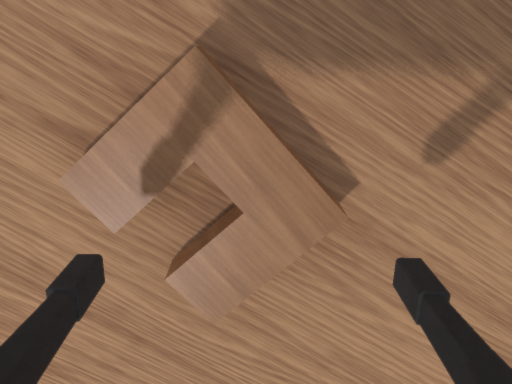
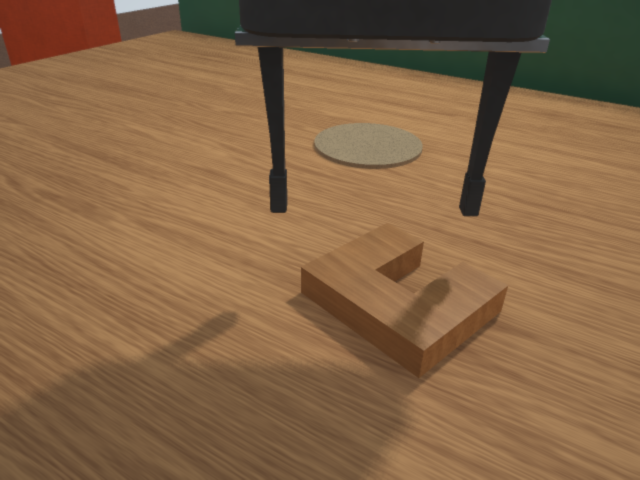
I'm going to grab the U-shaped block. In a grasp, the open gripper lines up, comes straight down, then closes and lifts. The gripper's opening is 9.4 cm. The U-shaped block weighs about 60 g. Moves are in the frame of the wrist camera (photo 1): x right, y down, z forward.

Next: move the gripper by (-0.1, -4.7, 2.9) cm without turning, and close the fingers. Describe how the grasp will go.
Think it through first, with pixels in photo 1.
Open fingertips: (128, 136) and (367, 140)
Their height above the table: 1.2 cm
Way in: a finger hits the U-shaped block at (119, 126).
Answer: A finger hits the U-shaped block on the way in.

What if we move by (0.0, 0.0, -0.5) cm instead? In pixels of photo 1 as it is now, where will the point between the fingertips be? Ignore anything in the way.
(249, 273)

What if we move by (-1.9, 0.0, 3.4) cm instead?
(203, 255)

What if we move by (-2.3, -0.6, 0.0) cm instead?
(178, 250)
